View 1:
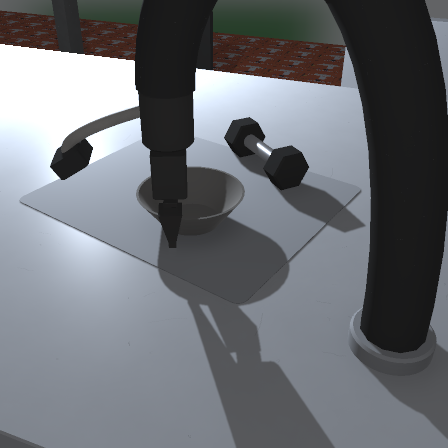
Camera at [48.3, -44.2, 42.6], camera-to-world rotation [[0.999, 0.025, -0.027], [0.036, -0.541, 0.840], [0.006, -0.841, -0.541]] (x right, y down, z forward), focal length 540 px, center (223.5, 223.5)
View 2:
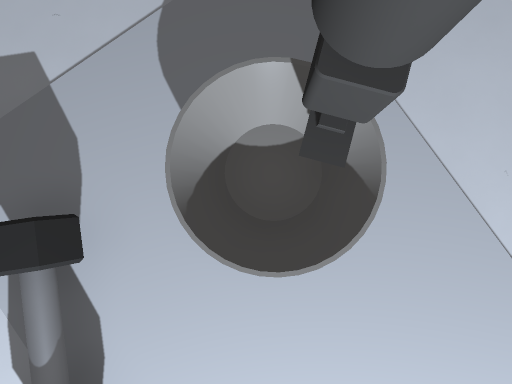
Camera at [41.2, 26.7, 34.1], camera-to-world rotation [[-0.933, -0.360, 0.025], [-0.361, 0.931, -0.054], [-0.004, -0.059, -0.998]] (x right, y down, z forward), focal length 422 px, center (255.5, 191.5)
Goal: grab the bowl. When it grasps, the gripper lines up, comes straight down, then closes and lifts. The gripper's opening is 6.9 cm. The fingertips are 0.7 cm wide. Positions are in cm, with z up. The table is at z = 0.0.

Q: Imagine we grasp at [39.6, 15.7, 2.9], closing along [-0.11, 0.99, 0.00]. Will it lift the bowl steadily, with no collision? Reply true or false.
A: false

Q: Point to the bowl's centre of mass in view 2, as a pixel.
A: [274, 169]
